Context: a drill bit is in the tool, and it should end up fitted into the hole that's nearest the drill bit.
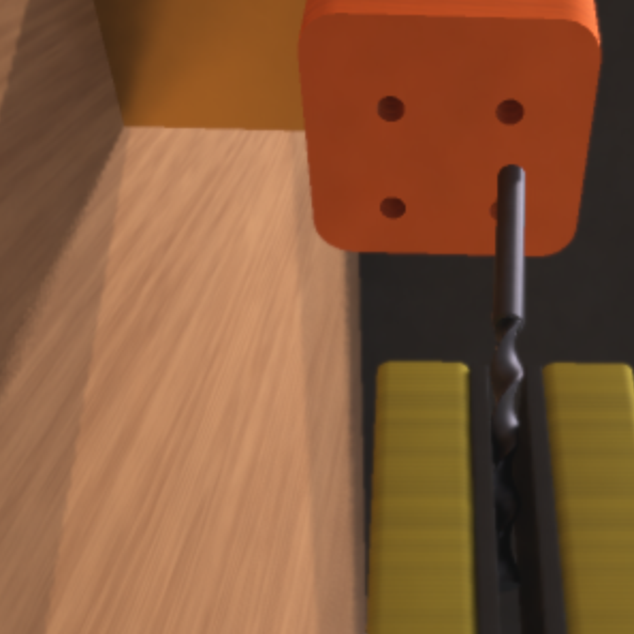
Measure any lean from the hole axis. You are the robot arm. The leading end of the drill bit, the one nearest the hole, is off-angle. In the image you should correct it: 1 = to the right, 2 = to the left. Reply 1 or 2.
2
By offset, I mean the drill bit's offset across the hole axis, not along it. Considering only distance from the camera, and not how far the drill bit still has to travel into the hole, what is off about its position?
It is too far from the camera
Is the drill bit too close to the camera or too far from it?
Too far
